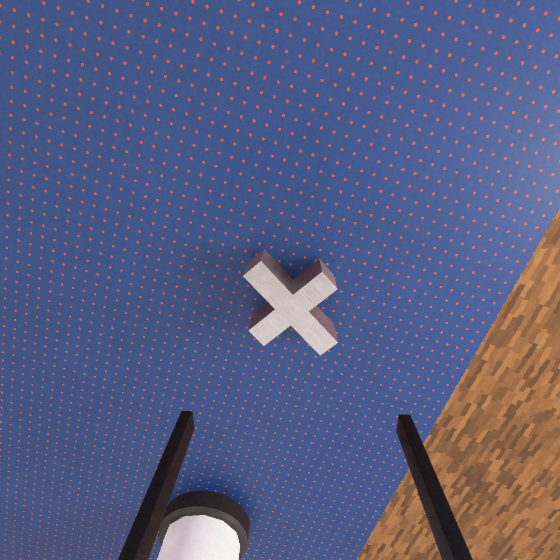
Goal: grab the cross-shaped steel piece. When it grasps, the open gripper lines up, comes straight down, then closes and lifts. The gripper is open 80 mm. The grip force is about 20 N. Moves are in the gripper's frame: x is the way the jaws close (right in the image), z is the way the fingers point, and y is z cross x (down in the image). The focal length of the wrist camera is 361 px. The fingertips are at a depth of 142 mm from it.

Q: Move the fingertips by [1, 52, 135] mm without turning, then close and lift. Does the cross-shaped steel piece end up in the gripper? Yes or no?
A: No

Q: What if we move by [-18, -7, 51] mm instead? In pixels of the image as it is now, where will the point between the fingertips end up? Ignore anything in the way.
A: [259, 340]

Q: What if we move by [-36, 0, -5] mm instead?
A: [201, 428]

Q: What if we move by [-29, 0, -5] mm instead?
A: [219, 429]
